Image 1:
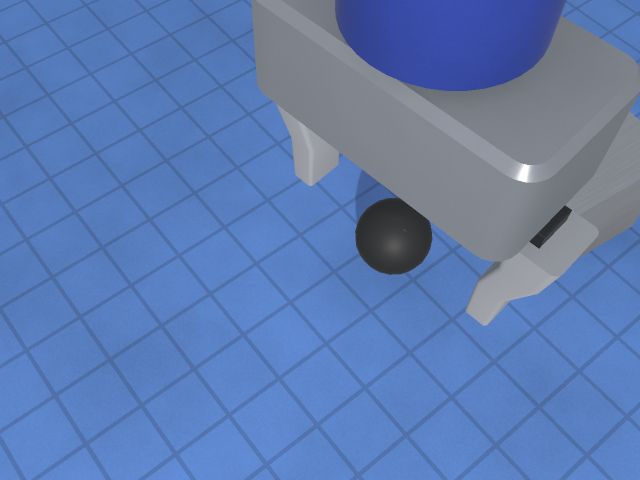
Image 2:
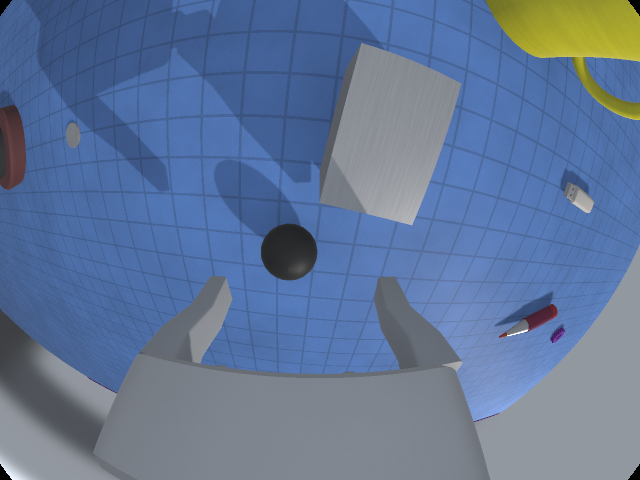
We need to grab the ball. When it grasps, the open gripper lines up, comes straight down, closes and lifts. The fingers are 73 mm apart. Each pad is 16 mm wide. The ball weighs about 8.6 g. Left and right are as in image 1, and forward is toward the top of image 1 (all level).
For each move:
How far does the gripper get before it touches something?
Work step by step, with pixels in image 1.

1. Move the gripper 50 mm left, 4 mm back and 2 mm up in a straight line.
Path of the gripper's tip: [398, 232] to [257, 236]
Height above the table: 36 mm to 38 mm
Nothing is in the way.
Answer: All the way
